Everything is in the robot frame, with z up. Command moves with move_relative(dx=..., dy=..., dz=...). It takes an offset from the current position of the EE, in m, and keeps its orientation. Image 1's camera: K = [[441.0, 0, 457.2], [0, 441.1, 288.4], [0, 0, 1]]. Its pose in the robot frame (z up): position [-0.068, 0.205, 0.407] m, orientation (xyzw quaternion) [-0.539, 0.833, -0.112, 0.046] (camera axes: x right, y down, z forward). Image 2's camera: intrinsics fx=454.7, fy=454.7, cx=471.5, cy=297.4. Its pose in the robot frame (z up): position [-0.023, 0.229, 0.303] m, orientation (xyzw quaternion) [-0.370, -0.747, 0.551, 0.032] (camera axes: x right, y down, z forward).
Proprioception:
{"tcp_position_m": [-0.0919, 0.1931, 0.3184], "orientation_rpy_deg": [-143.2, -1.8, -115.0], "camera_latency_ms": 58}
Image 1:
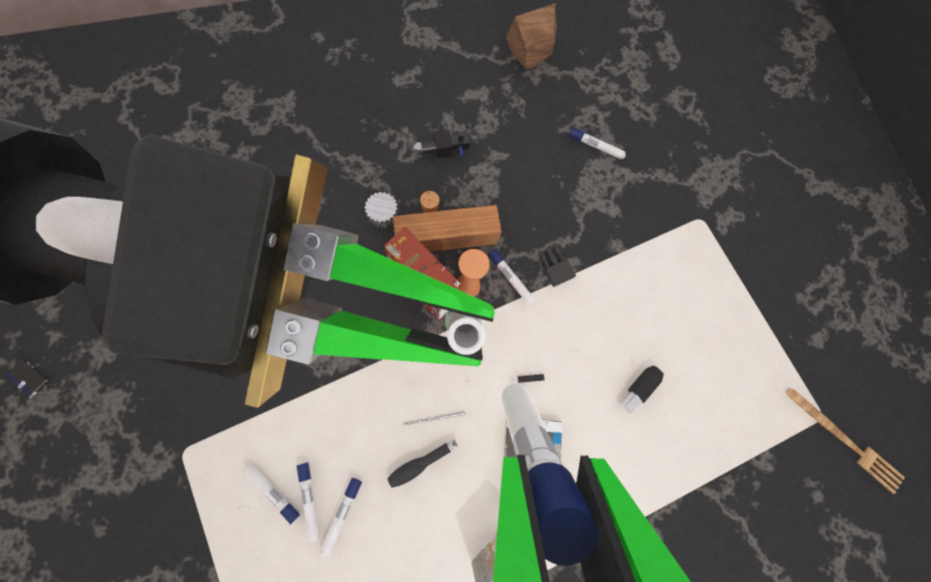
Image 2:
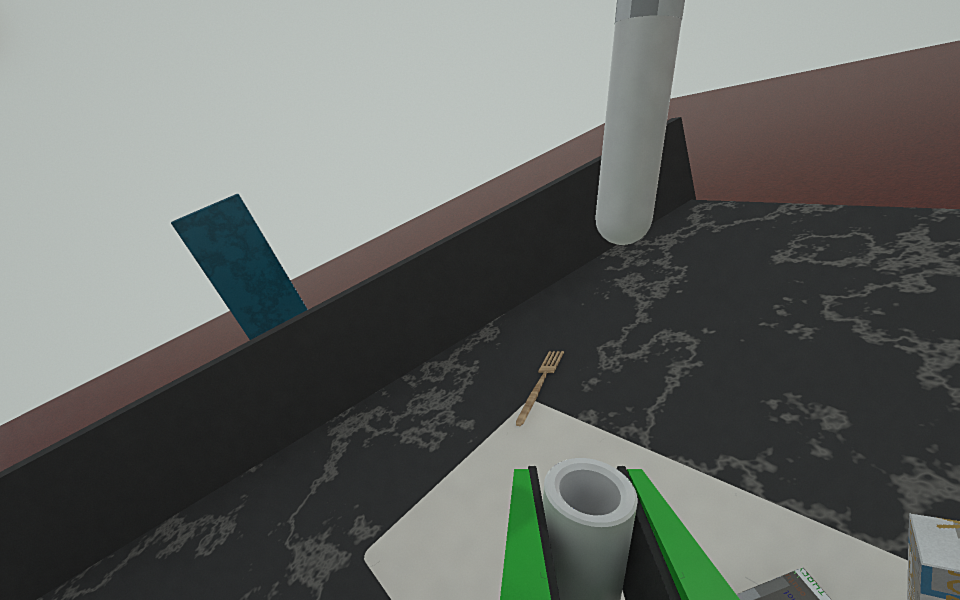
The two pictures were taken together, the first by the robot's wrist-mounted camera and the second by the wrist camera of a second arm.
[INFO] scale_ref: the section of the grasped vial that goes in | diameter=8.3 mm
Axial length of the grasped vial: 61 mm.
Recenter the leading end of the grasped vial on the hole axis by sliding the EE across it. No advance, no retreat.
move_relative(dx=0.0127, dy=0.0087, dz=0.0026)

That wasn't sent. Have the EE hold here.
move_relative(dx=0.0000, dy=0.0000, dz=0.0000)

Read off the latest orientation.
[-143.2, -1.8, -115.0]
